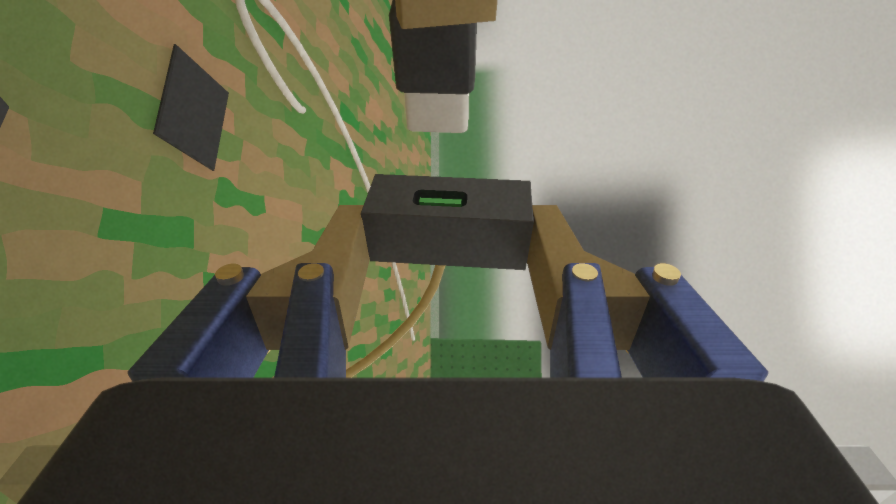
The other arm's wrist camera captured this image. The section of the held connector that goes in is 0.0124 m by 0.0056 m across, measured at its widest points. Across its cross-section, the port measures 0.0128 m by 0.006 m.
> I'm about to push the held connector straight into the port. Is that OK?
Yes. It's lined up and straight, so guide it straight in.

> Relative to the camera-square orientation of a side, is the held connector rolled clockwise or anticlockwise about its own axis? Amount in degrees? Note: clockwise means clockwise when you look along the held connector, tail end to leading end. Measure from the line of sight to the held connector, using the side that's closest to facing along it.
7° clockwise
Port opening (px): [440, 198]
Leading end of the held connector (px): [437, 126]
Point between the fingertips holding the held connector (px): [435, 3]
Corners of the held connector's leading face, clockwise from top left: [410, 118], [468, 120], [466, 133], [405, 131]
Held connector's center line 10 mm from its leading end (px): [436, 77]
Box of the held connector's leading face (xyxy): [405, 118, 468, 133]
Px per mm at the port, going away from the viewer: 2.6
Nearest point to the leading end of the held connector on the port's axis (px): [437, 126]
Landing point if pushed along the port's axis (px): [440, 198]
